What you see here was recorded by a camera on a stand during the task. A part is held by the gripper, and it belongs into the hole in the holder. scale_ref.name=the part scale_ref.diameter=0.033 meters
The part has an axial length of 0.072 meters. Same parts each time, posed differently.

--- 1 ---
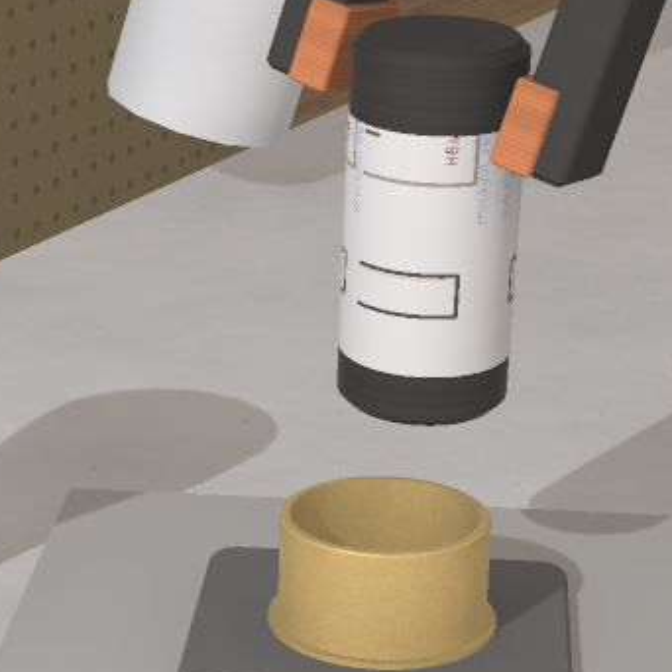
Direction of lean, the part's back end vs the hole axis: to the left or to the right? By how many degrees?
Right, 1°

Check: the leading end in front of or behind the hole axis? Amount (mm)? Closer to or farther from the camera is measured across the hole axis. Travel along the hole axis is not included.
Behind, 10.8 mm

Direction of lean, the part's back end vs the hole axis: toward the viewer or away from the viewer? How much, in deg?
Toward, 3°

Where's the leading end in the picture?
(420, 396)

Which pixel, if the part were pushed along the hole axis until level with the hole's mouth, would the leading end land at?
(417, 494)

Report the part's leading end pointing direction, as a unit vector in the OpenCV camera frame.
[0.01, 0.91, 0.42]

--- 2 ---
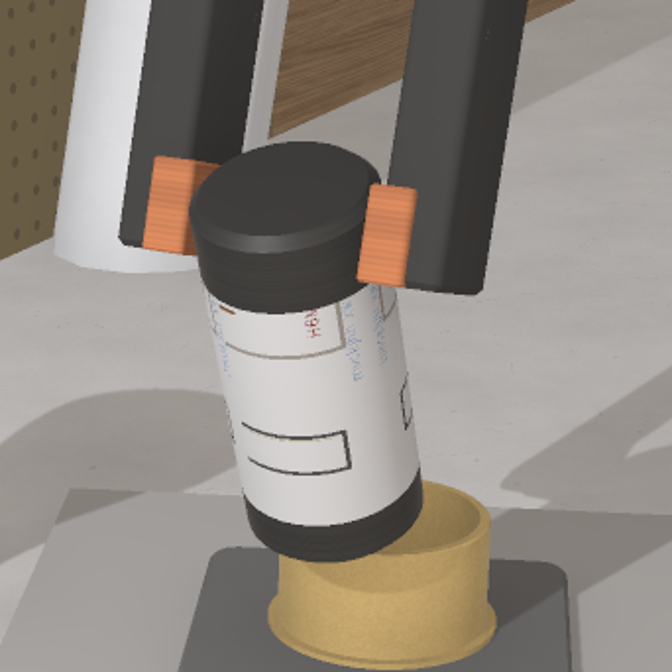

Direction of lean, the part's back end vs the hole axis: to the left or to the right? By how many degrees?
Left, 8°

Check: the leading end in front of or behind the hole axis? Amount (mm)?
In front, 20.1 mm

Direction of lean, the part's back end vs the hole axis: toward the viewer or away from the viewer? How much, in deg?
Toward, 18°

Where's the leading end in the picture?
(336, 511)

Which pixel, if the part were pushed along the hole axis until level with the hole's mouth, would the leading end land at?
(335, 553)

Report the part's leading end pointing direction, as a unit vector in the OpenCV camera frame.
[0.19, 0.77, 0.61]

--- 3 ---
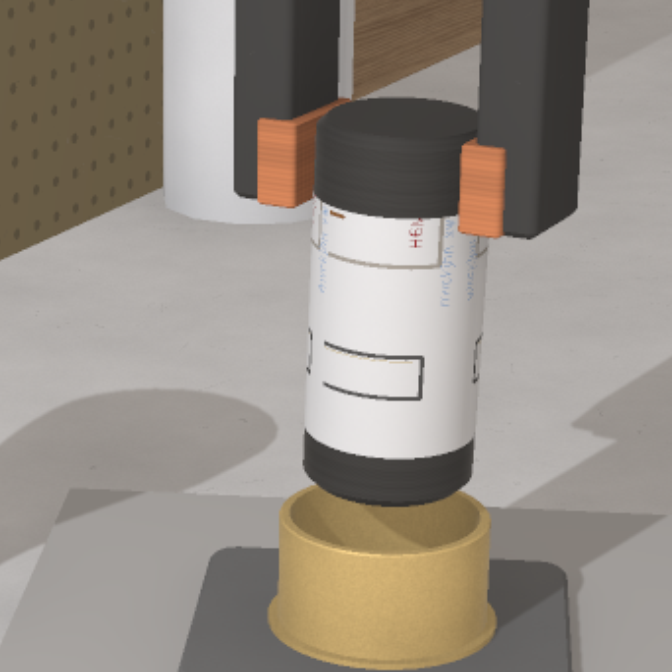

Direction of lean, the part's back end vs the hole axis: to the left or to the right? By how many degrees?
Right, 1°

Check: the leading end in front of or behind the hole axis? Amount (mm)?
Behind, 3.8 mm

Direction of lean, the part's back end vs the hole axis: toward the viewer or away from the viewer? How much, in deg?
Toward, 2°

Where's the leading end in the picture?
(386, 476)

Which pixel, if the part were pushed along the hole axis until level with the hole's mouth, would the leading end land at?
(385, 506)

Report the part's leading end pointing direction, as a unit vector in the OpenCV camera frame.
[0.00, 0.92, 0.39]

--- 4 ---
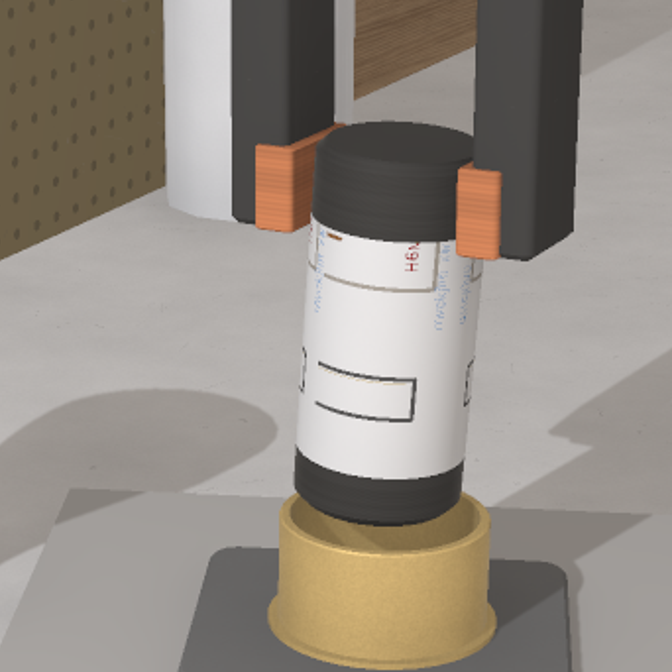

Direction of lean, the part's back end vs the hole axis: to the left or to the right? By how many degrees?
Right, 3°

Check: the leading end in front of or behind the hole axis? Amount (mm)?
Behind, 6.8 mm

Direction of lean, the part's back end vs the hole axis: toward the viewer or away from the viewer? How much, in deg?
Toward, 1°

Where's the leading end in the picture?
(376, 496)

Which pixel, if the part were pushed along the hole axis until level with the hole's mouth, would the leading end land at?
(376, 500)

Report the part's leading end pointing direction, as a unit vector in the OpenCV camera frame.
[-0.03, 0.92, 0.39]

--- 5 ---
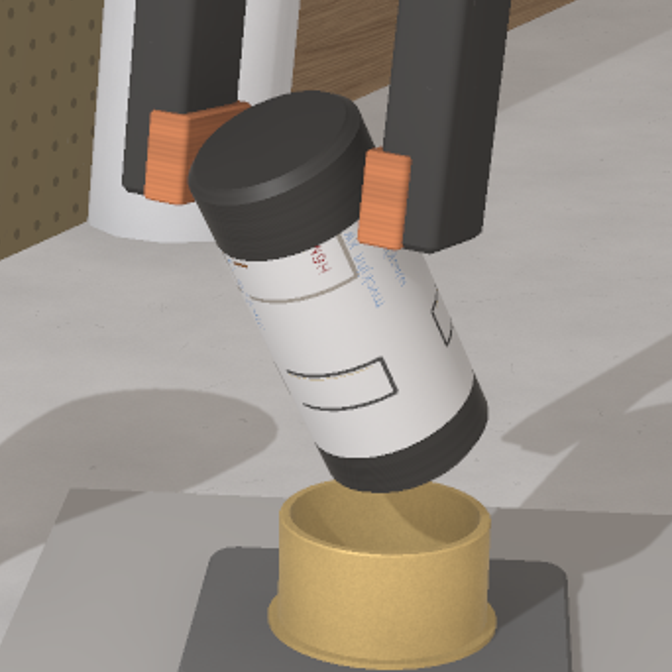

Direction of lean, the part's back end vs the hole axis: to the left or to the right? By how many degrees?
Left, 22°

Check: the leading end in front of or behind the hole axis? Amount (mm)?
In front, 0.8 mm

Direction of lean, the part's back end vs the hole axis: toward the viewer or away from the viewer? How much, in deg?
Toward, 18°

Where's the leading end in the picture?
(410, 441)

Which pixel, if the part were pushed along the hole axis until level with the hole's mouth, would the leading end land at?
(407, 516)

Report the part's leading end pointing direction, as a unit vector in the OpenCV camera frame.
[0.42, 0.74, 0.53]

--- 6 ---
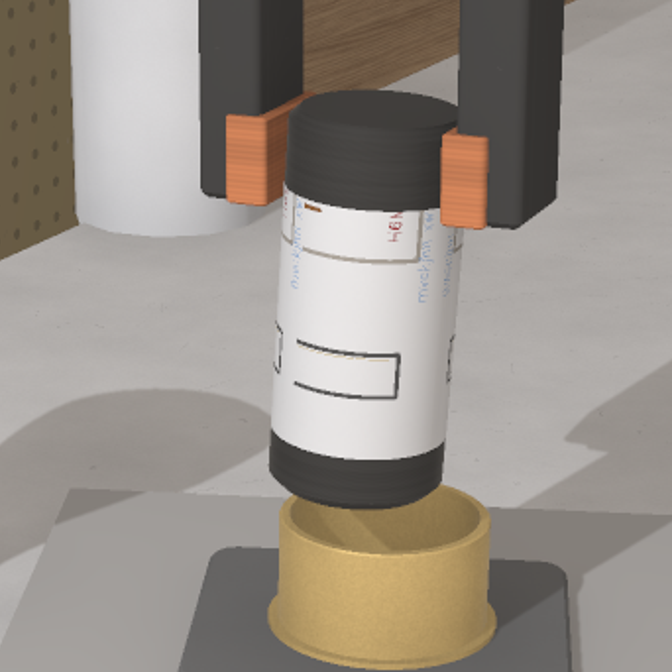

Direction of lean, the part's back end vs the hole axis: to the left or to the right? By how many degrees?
Right, 2°

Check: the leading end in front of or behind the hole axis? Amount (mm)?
In front, 9.2 mm

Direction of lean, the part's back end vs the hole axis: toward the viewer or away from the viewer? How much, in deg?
0°

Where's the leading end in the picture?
(354, 480)

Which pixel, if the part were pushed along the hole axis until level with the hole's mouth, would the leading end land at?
(353, 531)

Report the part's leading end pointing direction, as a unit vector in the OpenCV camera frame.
[-0.02, 0.93, 0.38]
